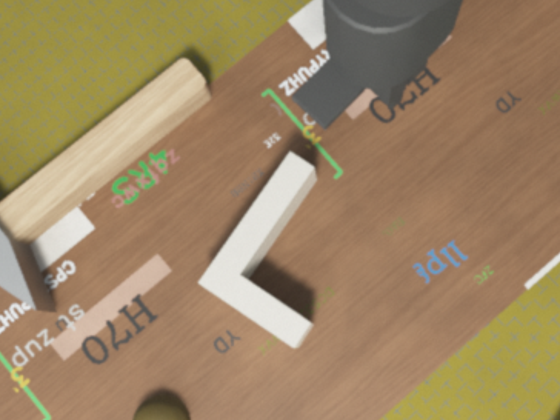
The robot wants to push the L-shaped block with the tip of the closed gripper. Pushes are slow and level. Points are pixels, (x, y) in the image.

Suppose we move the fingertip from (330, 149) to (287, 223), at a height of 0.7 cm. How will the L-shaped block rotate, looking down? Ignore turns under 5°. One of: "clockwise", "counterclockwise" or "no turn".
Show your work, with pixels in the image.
In the image, it goes mostly down.
The center of mass is at (263, 257).
The push's line passes through the center of mass.
Pushing down, through the center of mass, slides it with almost no turn.
Answer: no turn
